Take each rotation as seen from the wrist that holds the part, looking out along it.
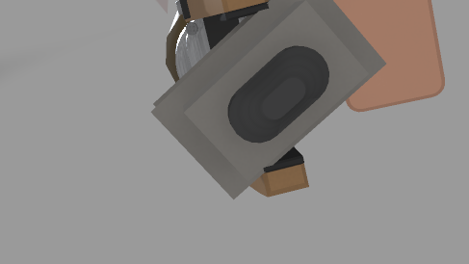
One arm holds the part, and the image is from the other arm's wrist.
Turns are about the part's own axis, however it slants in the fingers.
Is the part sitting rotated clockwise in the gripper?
yes
